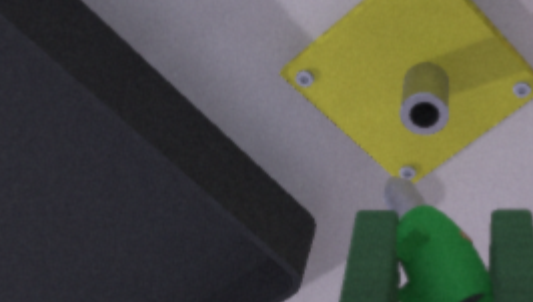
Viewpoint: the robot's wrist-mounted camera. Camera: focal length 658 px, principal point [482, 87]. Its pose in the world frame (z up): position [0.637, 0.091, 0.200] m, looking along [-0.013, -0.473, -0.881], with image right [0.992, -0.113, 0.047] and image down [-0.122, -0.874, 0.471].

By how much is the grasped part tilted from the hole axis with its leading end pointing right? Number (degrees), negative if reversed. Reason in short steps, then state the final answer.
Leading end at [392, 182]
30 mm back along its center line: [444, 270]
If it were straight, that would be at [381, 276]
The difference has a component of 63.0 px right
At about 5.22 px/mm, that's 63.0 / 5.22 = 12.1 mm
Its rear end leans asin(12.1 / 30) = 24° that way, so its leading end points left
Final answer: -24

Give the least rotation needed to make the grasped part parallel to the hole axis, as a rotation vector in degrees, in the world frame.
[-5, -23, 0]

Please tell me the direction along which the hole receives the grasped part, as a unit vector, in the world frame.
[0.00, 0.00, -1.00]

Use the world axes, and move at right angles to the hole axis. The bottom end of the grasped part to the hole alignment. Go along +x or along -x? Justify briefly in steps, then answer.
Move right ≈ 6.3 mm, along [0.97, -0.24, 0.00]
Move to the far side ≈ -0.6 mm, along [-0.24, -0.97, 0.00]
x: 6.3 × 0.97 + -0.6 × -0.24 = 6.3 mm
Final answer: +x

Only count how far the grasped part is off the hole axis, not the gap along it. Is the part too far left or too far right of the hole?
left

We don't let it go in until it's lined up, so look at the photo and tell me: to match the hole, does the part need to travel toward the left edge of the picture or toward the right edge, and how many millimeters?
Toward the right edge, 6.3 mm

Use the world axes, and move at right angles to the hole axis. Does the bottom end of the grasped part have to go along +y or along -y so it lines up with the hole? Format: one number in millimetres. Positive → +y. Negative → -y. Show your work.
Move right ≈ 6.3 mm, along [0.97, -0.24, 0.00]
Move to the far side ≈ -0.6 mm, along [-0.24, -0.97, 0.00]
y: 6.3 × -0.24 + -0.6 × -0.97 = -0.9 mm
Final answer: -0.9
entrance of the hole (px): [424, 115]
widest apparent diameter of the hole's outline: 31 px
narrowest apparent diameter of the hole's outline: 26 px
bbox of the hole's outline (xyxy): [409, 101, 439, 128]
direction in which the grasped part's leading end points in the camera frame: [-0.44, -0.46, 0.77]
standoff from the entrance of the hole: 30.5 mm
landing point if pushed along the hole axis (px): [401, 114]
